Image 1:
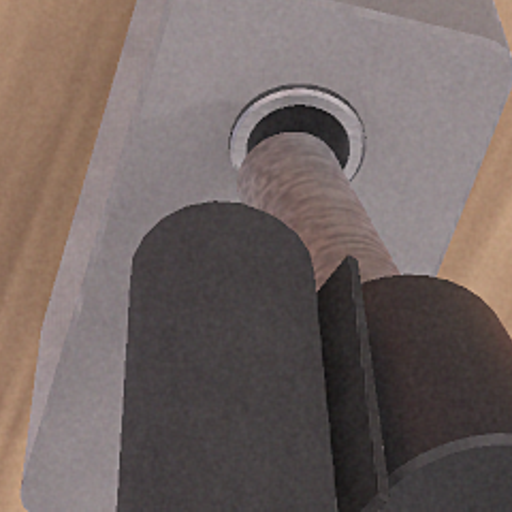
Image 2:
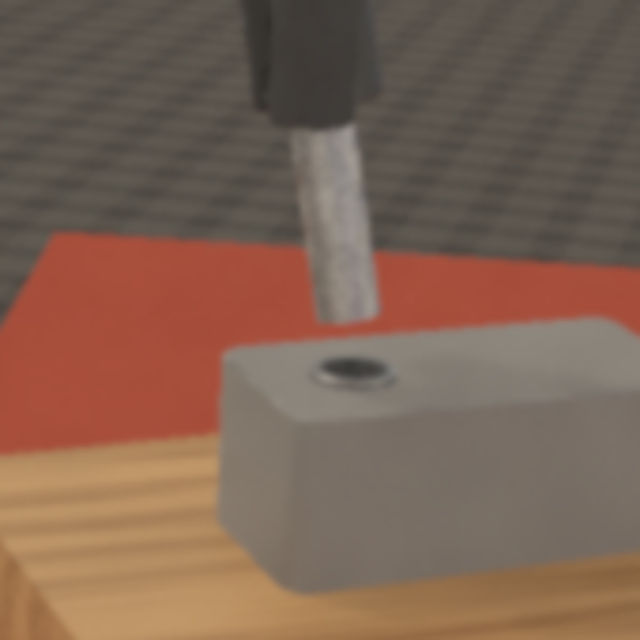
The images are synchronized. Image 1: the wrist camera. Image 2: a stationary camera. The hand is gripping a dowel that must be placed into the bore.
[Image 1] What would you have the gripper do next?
Swing the dowel's back end 11 deg to the left and 4 deg away from the viewer, pivoting on its tip. Move the dowel 0.13 cm to the right and 0.30 cm away from the viewer. Then slide it straight in.

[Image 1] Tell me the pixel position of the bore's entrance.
[298, 149]

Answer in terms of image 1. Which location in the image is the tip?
[287, 179]

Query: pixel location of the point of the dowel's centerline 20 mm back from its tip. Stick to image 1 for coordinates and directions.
[341, 288]

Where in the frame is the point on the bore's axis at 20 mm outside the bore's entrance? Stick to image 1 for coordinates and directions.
[309, 268]

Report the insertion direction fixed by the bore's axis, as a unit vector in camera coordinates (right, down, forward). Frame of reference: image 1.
[-0.04, -0.43, 0.90]

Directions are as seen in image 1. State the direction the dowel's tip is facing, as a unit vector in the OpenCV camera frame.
[-0.22, -0.34, 0.91]

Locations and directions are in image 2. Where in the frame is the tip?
[348, 315]

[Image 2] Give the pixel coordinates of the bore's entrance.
[353, 368]

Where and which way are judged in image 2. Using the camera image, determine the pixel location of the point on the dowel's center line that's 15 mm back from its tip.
[335, 223]

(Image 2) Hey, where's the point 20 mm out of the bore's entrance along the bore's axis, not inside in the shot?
[360, 248]

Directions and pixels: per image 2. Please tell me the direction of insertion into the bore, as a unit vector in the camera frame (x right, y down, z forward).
[-0.08, 0.95, 0.29]

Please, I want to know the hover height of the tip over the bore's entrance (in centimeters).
0.97

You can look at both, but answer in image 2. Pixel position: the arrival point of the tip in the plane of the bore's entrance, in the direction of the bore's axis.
[345, 374]

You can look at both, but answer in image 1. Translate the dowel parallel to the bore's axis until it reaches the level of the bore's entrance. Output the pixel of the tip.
[283, 125]

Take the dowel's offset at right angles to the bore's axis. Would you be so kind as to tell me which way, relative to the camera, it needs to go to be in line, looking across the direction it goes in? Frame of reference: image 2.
Away from the camera

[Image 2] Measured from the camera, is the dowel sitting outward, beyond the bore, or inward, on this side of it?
Inward

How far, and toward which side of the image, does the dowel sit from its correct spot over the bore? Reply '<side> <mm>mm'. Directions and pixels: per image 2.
left 1.2mm

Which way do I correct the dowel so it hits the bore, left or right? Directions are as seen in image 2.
right
